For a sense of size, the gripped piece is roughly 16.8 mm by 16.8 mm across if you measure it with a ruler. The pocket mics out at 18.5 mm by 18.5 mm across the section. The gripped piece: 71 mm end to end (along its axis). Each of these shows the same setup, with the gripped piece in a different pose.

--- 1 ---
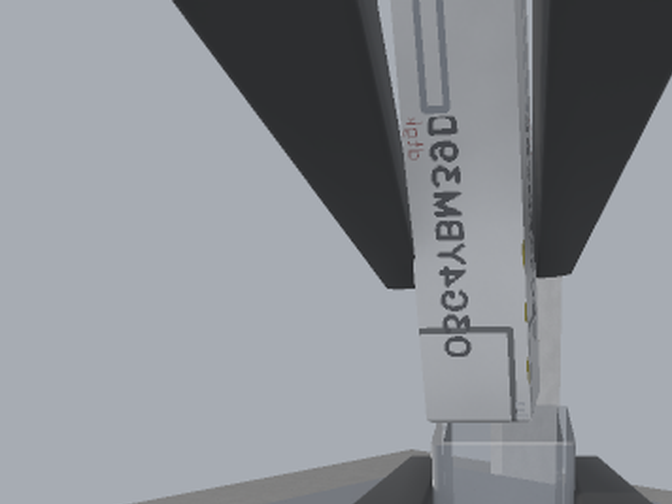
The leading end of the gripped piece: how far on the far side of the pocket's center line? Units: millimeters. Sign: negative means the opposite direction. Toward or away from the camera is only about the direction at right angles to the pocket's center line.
4.5
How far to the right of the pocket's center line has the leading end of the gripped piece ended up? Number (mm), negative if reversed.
-2.9
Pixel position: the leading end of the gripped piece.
(486, 408)
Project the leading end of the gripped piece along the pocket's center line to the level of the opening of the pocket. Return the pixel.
(486, 415)
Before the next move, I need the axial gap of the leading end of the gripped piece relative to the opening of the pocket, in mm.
1.4 mm

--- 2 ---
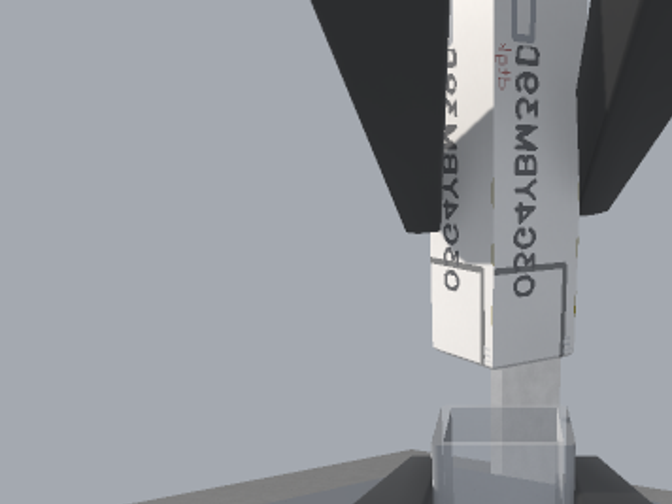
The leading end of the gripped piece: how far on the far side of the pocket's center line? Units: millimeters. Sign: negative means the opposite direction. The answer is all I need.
6.4
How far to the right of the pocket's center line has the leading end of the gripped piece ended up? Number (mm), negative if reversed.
-0.2
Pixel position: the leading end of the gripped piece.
(502, 353)
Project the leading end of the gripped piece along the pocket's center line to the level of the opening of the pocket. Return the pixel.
(502, 412)
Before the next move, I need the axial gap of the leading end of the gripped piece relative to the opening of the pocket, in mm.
10.3 mm

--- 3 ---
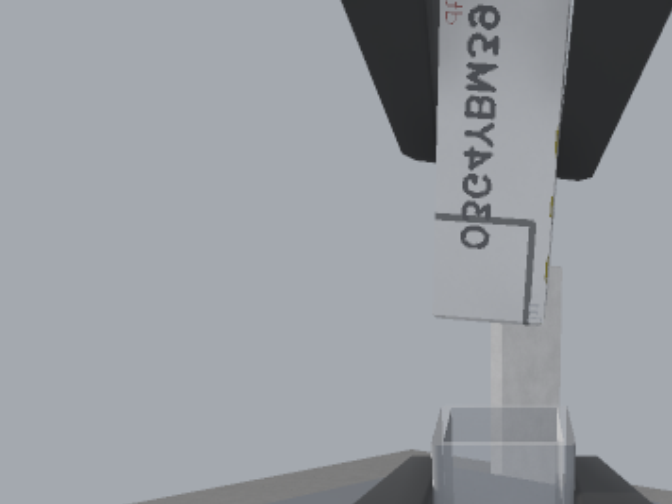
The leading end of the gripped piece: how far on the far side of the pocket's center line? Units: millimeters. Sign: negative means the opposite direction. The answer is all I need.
3.3
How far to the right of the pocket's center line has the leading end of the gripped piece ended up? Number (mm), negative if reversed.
-1.7
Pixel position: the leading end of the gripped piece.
(492, 310)
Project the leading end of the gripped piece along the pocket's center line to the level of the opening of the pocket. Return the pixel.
(493, 417)
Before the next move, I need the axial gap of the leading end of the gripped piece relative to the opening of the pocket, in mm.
18.0 mm

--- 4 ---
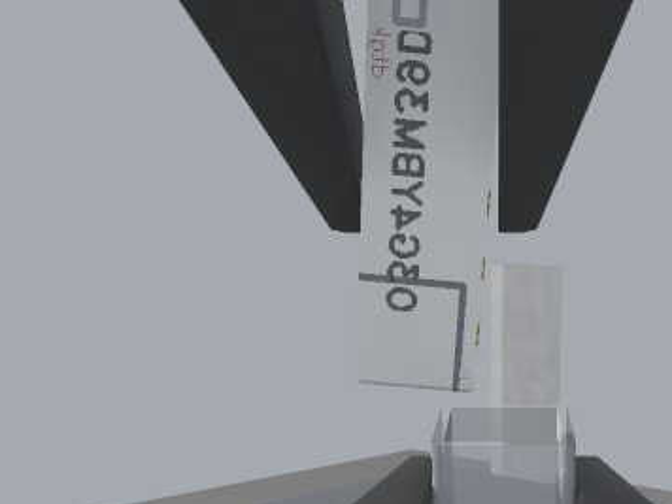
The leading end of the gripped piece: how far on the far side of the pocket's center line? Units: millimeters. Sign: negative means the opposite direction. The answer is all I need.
-6.5
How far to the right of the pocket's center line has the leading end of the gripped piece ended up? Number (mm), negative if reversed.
-13.1
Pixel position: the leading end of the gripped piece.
(419, 374)
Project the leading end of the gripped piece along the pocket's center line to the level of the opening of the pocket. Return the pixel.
(422, 437)
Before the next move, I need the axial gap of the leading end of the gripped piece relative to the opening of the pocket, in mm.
10.1 mm

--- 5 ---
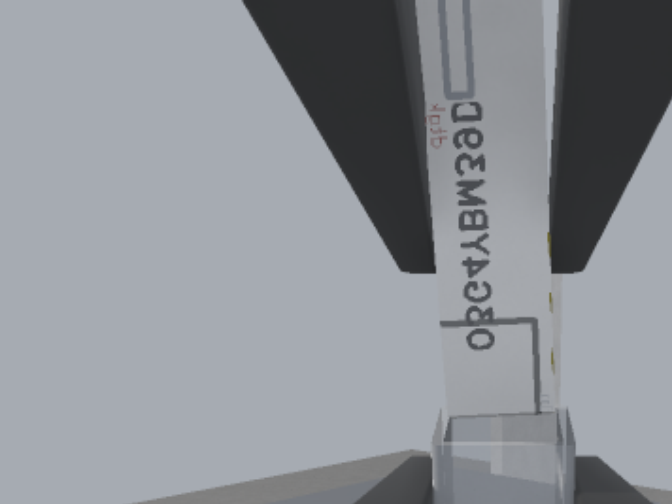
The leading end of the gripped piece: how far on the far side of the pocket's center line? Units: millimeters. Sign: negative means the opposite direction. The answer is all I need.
2.5
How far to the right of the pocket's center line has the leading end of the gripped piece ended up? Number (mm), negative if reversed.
-0.3
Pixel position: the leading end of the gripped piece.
(501, 402)
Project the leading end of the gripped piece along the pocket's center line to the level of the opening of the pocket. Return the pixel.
(501, 419)
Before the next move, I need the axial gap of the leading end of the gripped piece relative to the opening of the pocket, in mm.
3.0 mm

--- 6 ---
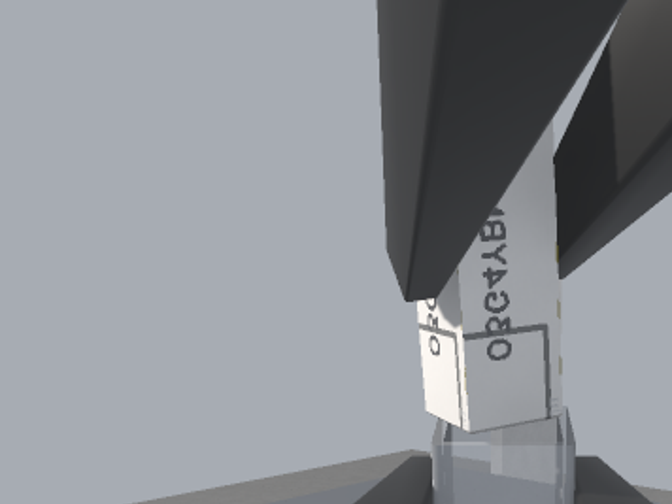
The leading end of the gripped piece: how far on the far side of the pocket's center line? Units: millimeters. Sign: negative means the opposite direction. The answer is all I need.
1.6
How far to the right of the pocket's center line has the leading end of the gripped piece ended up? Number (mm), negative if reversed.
-1.8
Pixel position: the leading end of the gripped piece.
(493, 416)
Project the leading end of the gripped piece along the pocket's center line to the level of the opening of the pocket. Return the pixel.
(493, 420)
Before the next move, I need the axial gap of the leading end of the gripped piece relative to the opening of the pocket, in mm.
0.8 mm
